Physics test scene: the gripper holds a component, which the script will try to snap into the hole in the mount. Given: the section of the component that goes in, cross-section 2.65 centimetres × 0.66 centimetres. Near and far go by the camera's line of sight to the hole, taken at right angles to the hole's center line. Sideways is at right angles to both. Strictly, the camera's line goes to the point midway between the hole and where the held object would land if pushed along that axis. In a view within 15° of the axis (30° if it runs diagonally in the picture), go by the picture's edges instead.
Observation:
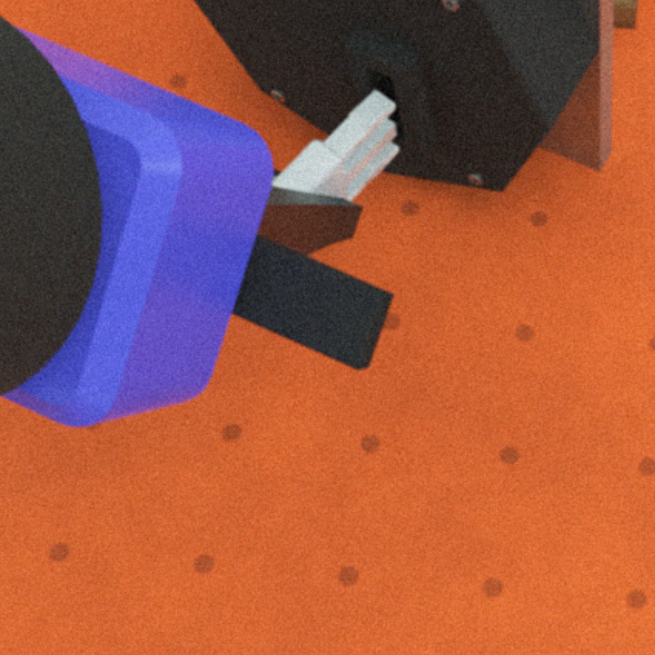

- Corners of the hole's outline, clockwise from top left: [365, 66], [392, 77], [405, 142], [380, 131]
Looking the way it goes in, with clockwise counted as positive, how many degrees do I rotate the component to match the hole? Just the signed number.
-7
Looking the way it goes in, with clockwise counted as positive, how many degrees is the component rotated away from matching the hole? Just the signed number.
+7
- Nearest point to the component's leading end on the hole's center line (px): [382, 110]
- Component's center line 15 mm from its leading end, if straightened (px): [358, 164]
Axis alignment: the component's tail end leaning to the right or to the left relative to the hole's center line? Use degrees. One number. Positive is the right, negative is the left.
-9
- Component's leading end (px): [387, 121]
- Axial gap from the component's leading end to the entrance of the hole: 0.0019 m
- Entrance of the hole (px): [386, 105]
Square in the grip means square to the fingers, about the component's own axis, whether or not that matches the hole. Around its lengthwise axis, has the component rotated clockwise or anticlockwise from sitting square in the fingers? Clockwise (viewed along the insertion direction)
Clockwise
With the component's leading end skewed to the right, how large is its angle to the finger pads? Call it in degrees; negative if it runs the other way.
10
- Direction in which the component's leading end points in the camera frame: [0.58, -0.74, 0.34]
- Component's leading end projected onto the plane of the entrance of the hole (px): [390, 116]
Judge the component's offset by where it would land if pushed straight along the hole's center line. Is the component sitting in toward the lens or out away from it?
out
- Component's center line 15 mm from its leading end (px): [350, 159]
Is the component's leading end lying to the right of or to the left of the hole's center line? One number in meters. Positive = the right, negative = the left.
0.0025
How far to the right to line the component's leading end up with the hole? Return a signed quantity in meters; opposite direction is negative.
-0.0025
